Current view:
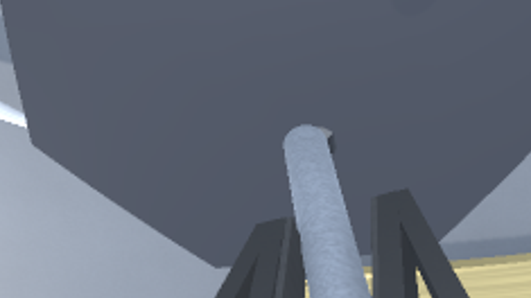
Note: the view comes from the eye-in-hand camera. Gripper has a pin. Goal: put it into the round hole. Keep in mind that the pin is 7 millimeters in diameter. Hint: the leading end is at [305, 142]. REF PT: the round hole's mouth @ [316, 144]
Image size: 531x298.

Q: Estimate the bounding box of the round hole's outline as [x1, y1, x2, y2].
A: [296, 127, 336, 162]
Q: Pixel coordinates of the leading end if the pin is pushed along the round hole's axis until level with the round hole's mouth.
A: [302, 108]
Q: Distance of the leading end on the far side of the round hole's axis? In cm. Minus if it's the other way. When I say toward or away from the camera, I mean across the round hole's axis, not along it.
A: -0.8
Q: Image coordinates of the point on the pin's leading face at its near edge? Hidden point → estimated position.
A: [303, 126]
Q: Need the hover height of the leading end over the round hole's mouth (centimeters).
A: 1.2
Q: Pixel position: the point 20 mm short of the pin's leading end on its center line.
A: [319, 208]
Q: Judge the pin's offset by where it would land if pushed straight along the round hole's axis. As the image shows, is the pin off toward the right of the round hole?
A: No
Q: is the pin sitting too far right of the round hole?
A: no
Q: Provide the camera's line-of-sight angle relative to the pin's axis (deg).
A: 28
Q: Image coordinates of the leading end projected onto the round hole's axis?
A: [320, 180]
